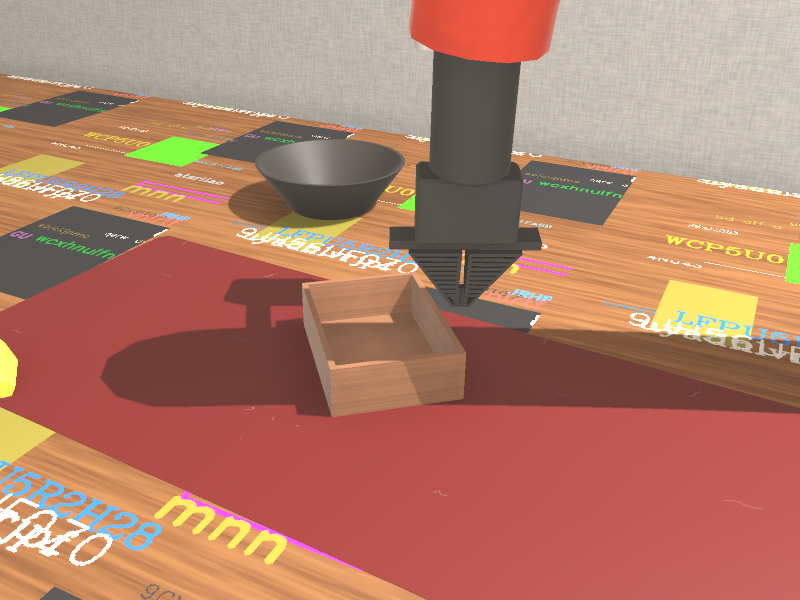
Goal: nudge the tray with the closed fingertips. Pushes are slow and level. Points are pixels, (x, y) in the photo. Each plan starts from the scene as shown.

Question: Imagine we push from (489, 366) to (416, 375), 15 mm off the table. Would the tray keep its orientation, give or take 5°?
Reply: No.

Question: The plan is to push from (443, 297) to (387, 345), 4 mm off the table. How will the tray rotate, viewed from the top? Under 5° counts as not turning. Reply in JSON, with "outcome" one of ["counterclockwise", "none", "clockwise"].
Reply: {"outcome": "counterclockwise"}

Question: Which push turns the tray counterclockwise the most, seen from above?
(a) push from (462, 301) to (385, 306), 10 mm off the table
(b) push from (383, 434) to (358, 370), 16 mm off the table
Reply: (a)
